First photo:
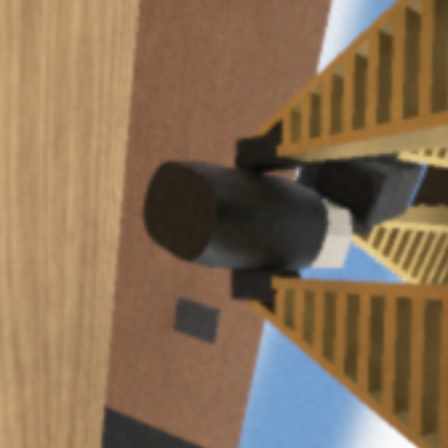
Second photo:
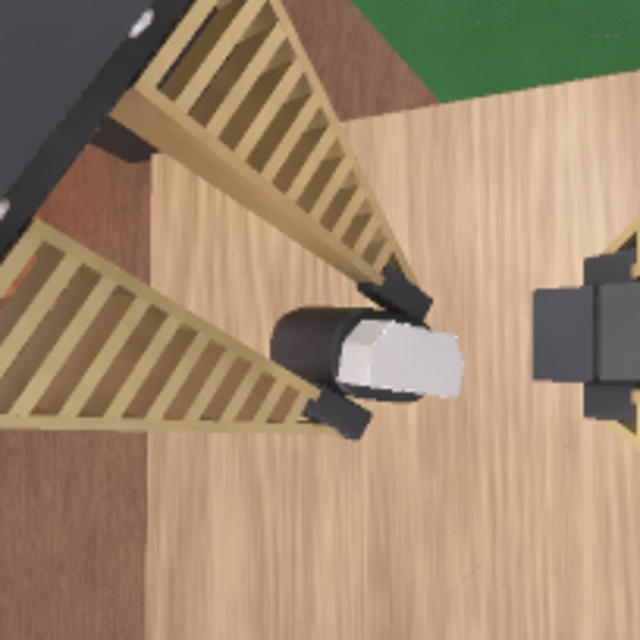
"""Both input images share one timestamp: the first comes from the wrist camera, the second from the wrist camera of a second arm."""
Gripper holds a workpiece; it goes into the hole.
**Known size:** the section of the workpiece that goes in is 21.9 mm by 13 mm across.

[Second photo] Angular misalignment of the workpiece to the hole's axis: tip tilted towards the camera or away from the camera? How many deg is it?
Towards, 18.4°
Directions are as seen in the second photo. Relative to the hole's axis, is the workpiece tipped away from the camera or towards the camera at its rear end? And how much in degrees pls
Away, 18.4°
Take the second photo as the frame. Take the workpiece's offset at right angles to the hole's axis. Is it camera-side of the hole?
Yes.
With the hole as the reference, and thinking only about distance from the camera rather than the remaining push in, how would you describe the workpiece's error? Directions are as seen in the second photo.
Closer to the camera than the target
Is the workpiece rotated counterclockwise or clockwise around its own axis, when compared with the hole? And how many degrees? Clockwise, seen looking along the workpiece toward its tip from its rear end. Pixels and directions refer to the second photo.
Counterclockwise, 5.4°
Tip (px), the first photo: (317, 226)
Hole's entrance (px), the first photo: (336, 185)
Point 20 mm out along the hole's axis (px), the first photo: (304, 192)
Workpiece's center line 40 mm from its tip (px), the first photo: (188, 211)
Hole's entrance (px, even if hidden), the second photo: (563, 340)
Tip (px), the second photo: (420, 360)
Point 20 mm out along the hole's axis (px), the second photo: (477, 343)
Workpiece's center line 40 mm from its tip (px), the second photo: (323, 349)
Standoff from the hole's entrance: 27 mm
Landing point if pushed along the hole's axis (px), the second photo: (539, 357)
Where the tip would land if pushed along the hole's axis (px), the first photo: (361, 211)
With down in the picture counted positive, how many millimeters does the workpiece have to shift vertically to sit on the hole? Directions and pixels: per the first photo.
-9 mm
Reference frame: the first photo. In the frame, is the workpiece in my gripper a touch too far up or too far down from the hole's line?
down
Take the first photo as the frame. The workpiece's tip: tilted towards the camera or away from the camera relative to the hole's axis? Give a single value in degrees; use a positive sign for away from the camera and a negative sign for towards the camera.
-10.6
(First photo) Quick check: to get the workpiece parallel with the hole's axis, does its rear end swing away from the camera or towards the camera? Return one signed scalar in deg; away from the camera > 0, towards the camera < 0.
-10.6
